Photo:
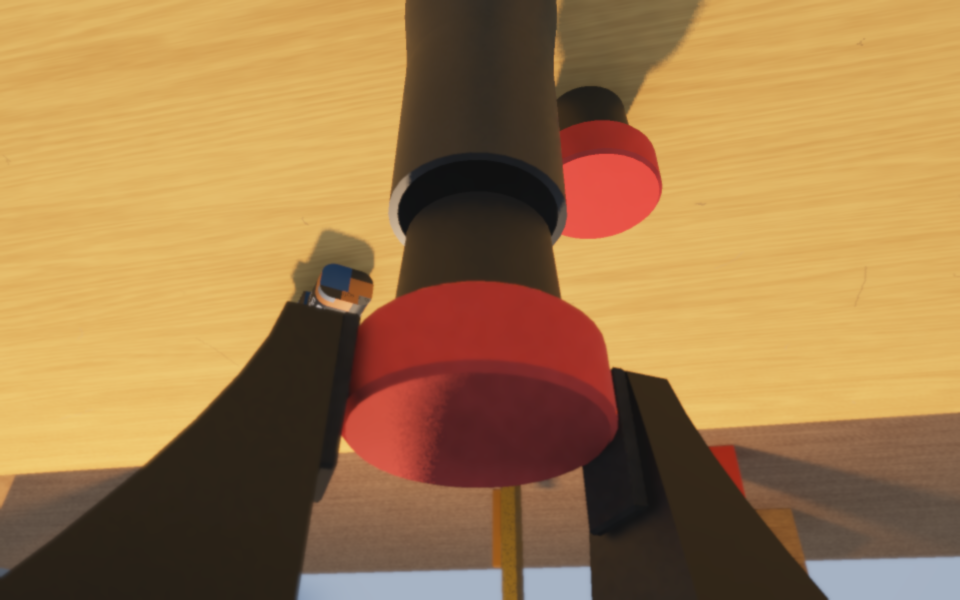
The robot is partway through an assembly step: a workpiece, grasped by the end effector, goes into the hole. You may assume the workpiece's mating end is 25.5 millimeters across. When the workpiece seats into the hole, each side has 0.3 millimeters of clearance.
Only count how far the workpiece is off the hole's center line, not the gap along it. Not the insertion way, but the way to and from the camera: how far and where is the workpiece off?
3 mm too far from the camera

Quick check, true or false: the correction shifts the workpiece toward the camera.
True

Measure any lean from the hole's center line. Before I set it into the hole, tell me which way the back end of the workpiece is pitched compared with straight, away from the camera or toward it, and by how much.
Toward the camera by 4°
